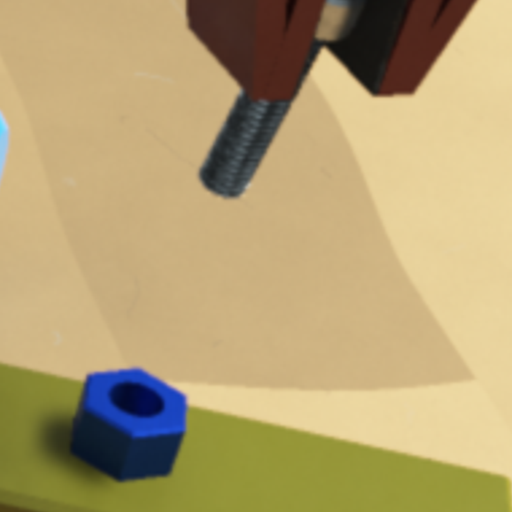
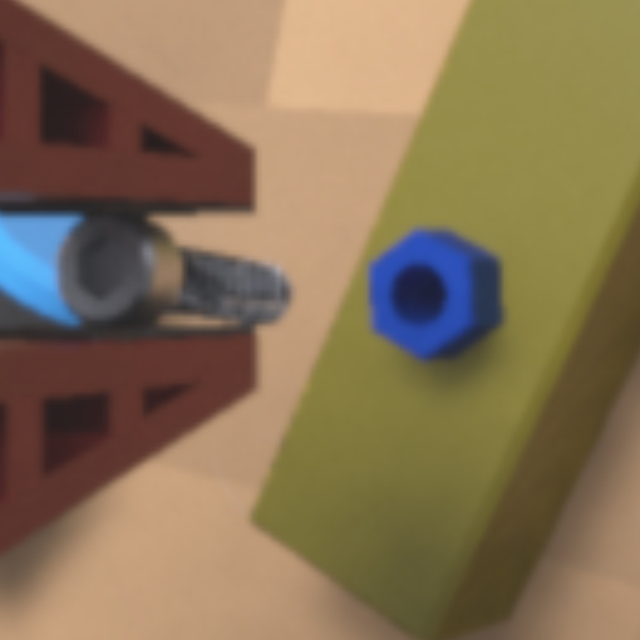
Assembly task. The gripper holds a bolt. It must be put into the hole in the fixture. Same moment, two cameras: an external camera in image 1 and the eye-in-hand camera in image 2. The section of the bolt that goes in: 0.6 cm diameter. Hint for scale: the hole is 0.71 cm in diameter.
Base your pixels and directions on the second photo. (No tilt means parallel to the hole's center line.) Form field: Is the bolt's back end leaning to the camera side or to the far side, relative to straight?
The back end leans 8° to the camera side.
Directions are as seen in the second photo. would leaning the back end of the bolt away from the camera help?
yes
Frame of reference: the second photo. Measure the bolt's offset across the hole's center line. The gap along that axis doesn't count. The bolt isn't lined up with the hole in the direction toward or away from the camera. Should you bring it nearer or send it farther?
Farther
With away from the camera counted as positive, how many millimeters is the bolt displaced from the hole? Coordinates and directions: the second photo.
-2.3 mm
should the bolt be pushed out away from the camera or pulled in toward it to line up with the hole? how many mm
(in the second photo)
pushed out away from the camera, 2.3 mm
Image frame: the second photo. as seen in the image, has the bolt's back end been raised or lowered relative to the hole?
it's been raised.
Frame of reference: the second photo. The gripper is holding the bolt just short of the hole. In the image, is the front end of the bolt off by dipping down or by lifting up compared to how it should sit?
down
